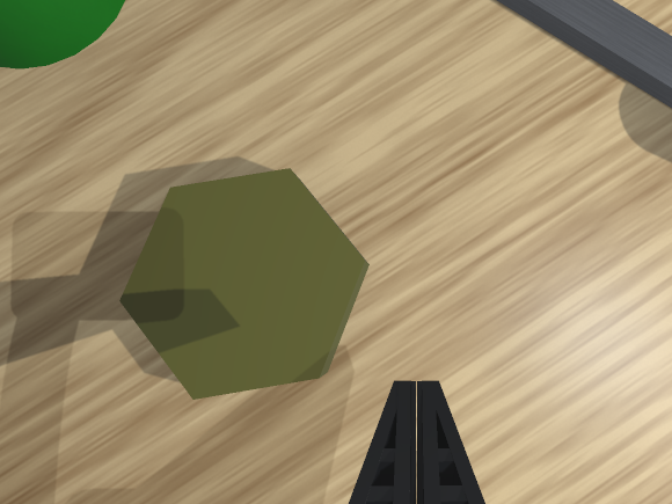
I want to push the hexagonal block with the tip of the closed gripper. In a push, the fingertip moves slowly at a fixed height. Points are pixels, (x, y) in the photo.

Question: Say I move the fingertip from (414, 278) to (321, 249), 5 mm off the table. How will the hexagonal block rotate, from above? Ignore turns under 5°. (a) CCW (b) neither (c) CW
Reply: a
